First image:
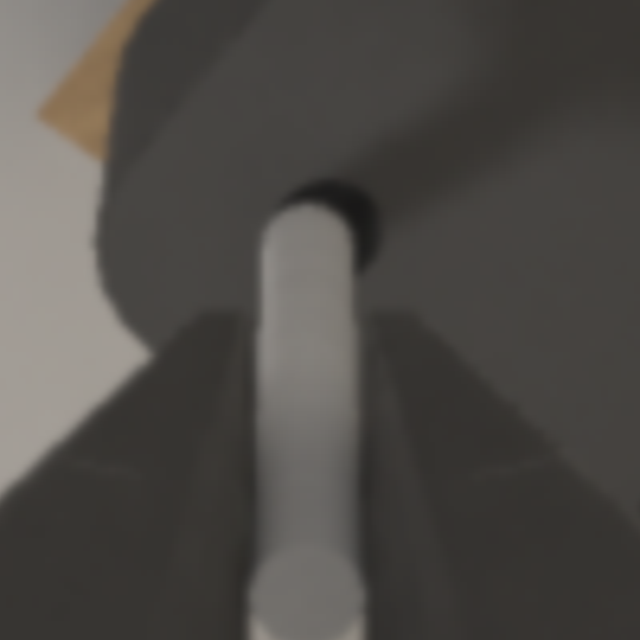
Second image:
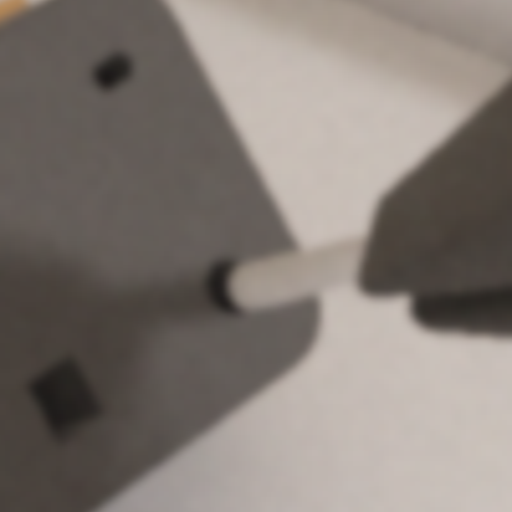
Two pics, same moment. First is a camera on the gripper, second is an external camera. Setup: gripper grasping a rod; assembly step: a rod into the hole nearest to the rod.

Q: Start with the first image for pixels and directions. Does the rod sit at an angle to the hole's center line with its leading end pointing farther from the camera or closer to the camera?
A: Farther
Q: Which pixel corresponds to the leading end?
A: [307, 247]
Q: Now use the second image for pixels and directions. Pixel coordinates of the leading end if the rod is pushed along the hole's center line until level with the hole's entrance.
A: [237, 291]
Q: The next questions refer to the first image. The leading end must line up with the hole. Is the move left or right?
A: Right
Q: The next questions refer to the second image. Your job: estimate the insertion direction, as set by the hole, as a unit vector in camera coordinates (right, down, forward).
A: [-0.60, 0.29, 0.74]
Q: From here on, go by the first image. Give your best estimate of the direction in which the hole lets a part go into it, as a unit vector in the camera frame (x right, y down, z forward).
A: [-0.01, -0.24, 0.97]
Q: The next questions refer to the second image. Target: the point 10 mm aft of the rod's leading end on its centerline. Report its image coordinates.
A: [315, 270]
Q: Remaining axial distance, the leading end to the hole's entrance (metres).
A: 0.0017 m
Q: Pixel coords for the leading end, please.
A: [248, 287]
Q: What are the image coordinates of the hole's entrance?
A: [228, 286]
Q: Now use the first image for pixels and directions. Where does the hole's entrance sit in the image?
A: [328, 231]
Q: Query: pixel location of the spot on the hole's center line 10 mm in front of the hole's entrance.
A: [333, 326]
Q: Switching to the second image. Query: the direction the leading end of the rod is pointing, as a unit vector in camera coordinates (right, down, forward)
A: [-0.60, 0.23, 0.77]
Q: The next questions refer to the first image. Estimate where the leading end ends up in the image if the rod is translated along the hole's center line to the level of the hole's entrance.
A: [306, 231]
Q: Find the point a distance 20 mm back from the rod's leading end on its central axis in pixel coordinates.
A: [307, 429]
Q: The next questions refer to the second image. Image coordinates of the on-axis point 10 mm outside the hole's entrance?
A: [295, 262]
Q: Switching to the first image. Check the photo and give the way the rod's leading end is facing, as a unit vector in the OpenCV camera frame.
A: [0.00, -0.18, 0.98]
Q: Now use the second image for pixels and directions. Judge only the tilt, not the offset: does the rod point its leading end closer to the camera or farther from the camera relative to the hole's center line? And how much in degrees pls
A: 2° farther
